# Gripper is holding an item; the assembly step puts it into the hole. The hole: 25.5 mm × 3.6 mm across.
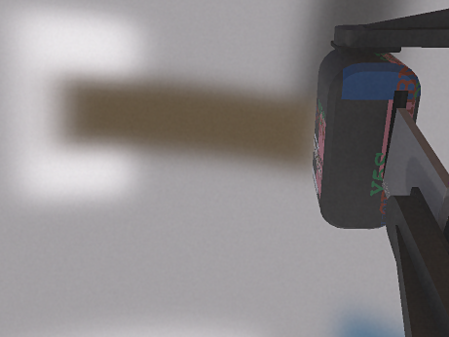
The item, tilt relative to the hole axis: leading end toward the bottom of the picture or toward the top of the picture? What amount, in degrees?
up, 7.2 degrees
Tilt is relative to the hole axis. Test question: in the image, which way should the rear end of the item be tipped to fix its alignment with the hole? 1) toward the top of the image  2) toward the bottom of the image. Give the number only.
1
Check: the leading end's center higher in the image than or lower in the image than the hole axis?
lower
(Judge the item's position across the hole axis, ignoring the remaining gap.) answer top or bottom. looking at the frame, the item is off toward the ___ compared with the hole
bottom
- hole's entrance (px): (394, 137)
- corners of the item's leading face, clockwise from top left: (396, 107), (405, 107), (389, 185), (381, 185)
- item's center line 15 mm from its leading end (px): (410, 183)
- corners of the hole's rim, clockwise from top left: (394, 90), (408, 90), (394, 179), (382, 179)
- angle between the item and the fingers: 0.0 degrees
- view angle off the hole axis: 29.1 degrees
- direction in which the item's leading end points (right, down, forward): [-0.01, -0.51, 0.86]
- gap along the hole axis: 1.6 mm
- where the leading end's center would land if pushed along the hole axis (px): (391, 146)
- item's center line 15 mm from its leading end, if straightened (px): (411, 176)
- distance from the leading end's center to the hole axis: 2.7 mm
